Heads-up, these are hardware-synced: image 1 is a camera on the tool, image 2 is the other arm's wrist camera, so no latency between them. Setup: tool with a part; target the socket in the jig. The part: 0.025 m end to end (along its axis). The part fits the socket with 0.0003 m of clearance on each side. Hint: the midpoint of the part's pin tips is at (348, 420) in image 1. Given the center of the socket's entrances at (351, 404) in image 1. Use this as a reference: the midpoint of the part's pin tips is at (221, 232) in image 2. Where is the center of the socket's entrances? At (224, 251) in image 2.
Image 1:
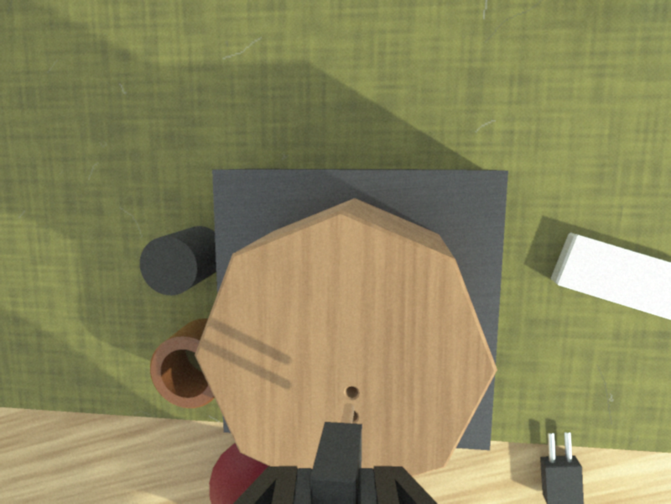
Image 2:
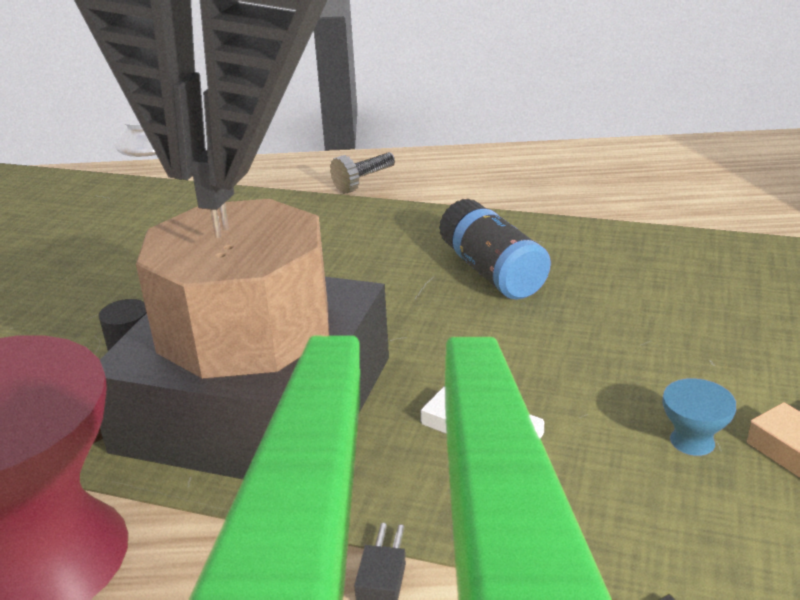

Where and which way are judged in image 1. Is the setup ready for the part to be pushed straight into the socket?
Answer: Yes. It's lined up and straight, so guide it straight in.
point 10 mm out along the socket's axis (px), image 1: (346, 432)
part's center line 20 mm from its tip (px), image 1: (336, 492)
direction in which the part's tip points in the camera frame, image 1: [0.12, -0.18, 0.98]
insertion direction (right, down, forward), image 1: [0.12, -0.18, 0.98]
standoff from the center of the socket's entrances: 6 mm
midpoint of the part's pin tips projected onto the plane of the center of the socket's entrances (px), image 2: (225, 251)
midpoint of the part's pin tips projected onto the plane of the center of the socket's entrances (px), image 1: (351, 404)
